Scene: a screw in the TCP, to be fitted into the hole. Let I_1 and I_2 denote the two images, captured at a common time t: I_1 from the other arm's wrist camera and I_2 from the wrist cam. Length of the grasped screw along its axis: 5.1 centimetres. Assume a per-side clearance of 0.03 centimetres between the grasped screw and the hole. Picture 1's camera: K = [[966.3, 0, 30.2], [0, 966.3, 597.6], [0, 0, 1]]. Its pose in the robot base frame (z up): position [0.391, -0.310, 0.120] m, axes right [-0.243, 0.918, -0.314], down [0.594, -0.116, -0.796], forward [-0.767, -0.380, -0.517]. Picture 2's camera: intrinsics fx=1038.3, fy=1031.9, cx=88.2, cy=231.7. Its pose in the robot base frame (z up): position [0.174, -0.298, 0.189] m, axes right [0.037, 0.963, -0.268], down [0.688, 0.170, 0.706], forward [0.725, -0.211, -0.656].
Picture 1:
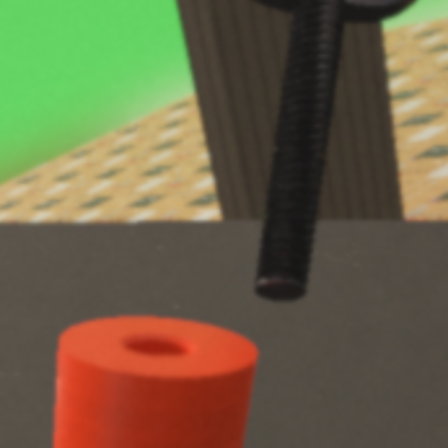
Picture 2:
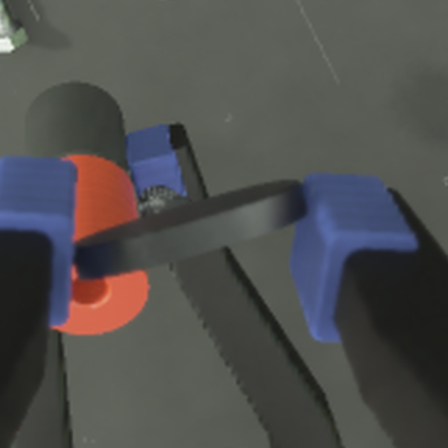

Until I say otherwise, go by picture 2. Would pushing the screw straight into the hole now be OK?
Not yet. Swing the screw's rear end 35° away from the camera, pivoting on its tip. Move the screw 12.3 mm left and 17.5 mm away from the camera. Then guide it straight in.
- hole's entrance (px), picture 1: [157, 344]
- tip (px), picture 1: [279, 292]
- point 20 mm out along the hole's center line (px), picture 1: [180, 117]
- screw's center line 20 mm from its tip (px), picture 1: [304, 118]
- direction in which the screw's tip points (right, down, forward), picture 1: [-0.15, 0.99, -0.05]
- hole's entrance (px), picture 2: [88, 292]
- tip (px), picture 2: [157, 204]
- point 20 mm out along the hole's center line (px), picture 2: [96, 386]
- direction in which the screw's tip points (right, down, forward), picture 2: [-0.01, -0.09, 1.00]
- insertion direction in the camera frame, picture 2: [-0.06, -0.64, 0.77]
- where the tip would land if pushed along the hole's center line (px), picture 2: [156, 197]
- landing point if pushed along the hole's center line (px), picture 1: [277, 308]
